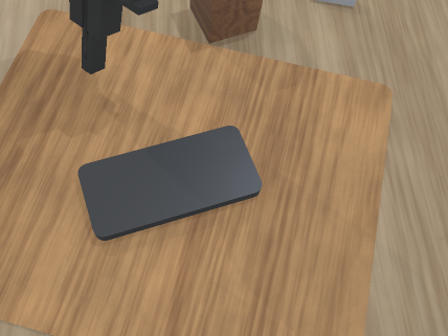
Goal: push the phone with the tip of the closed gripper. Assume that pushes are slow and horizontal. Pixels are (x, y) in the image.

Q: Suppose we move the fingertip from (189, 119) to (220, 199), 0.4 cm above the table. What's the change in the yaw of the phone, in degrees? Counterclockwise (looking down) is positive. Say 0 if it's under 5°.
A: -44
